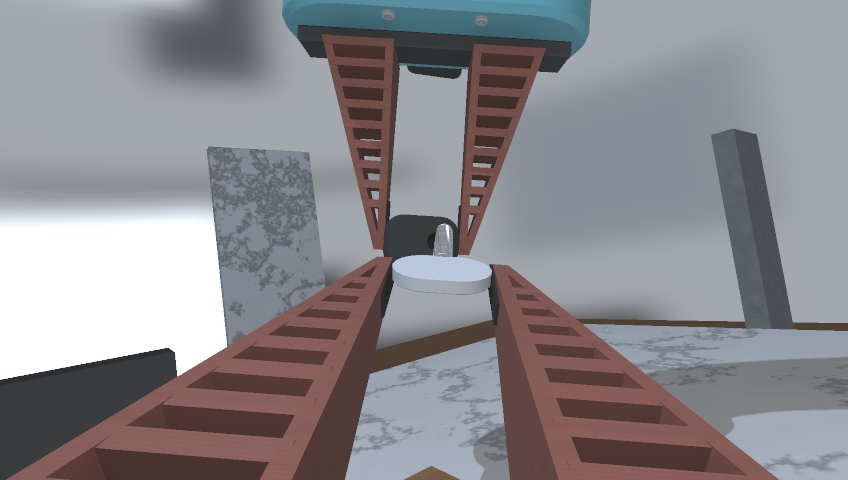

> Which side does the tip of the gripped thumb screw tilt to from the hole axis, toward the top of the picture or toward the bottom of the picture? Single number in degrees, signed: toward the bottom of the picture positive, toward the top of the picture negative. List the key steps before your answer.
Tip at [444, 231]
50 mm back along its center line: [440, 285]
If it were straight, that would be at [451, 210]
The difference has a component of 73.7 px toward the bottom of the picture
At about 4.13 px/mm, that's 73.7 / 4.13 = 17.8 mm
Its rear end leans asin(17.8 / 50) = 21° that way, so its tip points toward the top of the picture
So: -21

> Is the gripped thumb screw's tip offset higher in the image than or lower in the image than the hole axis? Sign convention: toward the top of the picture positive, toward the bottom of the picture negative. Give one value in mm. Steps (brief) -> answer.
Tip at [444, 231], hole at [435, 241]
Gap along the axis ≈ 9.1 mm
Pushed straight in, it lands at [443, 233]
Its miss has a component of 7.7 px toward the top of the picture
Scale that way ≈ 2.63 px/mm
Offset = 7.7 / 2.63 = 2.9 mm
So: +2.9

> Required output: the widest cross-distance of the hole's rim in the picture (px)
17 px

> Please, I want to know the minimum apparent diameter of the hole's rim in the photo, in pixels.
17 px

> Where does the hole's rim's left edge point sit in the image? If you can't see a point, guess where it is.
[427, 241]

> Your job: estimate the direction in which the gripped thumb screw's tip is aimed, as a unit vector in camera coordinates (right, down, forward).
[0.05, -0.28, 0.96]

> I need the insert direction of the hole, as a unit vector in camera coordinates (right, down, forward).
[0.00, 0.08, 1.00]
